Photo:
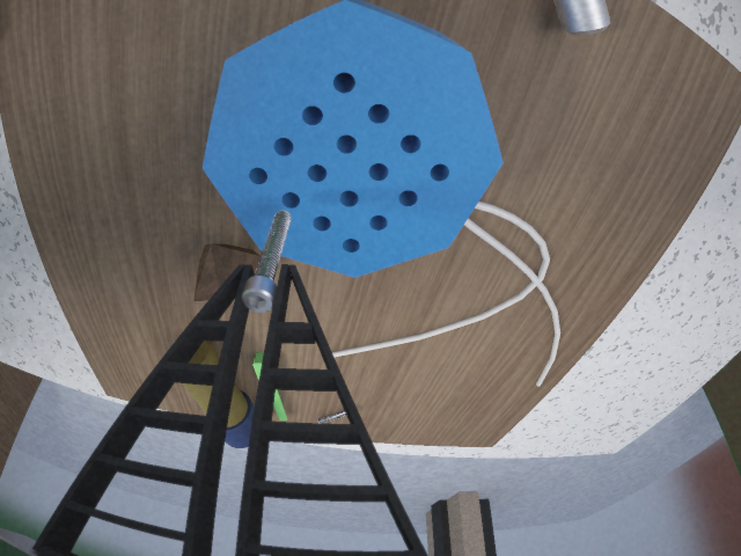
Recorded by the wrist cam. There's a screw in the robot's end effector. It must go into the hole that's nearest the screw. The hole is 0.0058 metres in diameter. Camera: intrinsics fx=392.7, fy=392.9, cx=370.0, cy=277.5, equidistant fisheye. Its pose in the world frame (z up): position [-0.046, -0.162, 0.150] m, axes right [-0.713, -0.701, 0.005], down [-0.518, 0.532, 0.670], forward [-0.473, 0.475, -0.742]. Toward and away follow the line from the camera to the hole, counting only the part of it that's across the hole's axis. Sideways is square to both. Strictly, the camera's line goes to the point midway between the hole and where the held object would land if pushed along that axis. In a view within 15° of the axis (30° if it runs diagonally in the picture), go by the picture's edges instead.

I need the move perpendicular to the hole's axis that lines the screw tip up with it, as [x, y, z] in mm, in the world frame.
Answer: [-0.6, -0.4, 0.0]

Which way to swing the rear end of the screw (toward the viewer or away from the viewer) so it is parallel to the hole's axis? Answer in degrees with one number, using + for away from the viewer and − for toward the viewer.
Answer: -1.2

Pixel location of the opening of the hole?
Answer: (290, 200)

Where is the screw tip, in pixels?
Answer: (283, 216)

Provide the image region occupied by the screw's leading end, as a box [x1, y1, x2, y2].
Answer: [275, 209, 291, 223]

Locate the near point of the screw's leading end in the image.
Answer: (285, 209)

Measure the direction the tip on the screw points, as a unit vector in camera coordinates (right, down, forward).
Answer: [0.01, -0.68, 0.73]

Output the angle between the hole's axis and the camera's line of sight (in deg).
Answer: 32.4

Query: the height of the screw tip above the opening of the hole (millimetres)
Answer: 9.4

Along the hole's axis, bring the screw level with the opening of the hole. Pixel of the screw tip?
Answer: (288, 199)

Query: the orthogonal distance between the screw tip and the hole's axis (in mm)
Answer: 0.7
